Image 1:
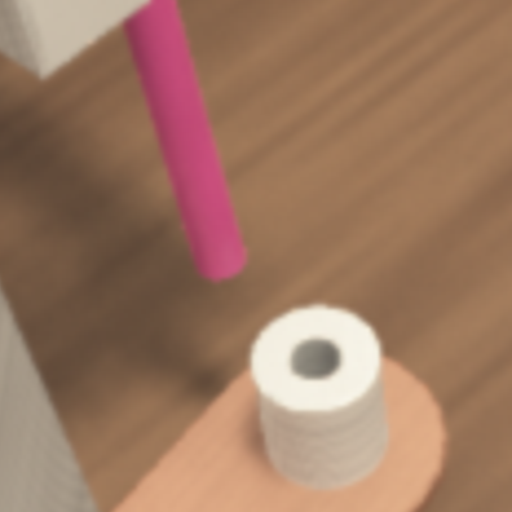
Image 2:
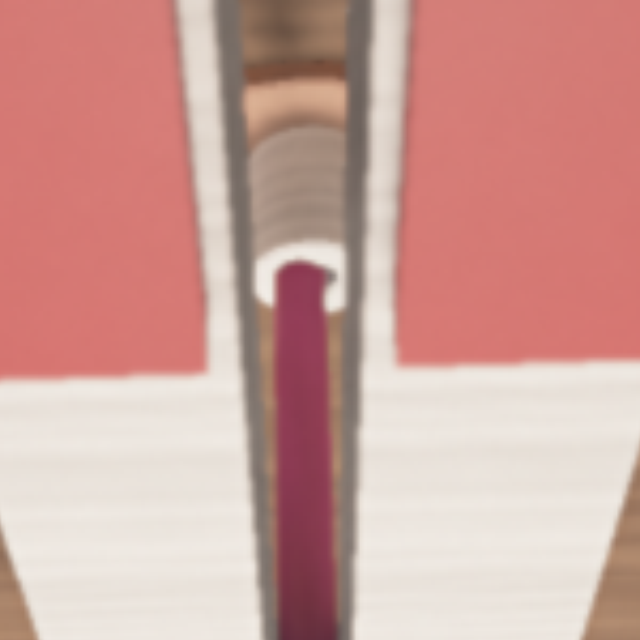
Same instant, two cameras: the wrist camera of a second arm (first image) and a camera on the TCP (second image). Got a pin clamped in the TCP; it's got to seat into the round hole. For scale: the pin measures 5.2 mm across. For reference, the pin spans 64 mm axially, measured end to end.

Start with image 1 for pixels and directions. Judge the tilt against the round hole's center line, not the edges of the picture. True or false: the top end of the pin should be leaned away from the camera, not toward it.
False
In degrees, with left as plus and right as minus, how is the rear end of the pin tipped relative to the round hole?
+4°
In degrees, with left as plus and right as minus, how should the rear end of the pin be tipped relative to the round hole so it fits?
-4°
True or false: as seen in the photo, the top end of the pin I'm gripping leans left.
True
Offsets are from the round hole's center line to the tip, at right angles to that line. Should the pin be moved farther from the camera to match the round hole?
No
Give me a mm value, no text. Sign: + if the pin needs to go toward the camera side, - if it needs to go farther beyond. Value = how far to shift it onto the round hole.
8
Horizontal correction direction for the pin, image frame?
right
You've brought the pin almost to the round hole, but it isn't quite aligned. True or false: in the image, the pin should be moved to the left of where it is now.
False
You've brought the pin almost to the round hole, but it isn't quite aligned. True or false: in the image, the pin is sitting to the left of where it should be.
True
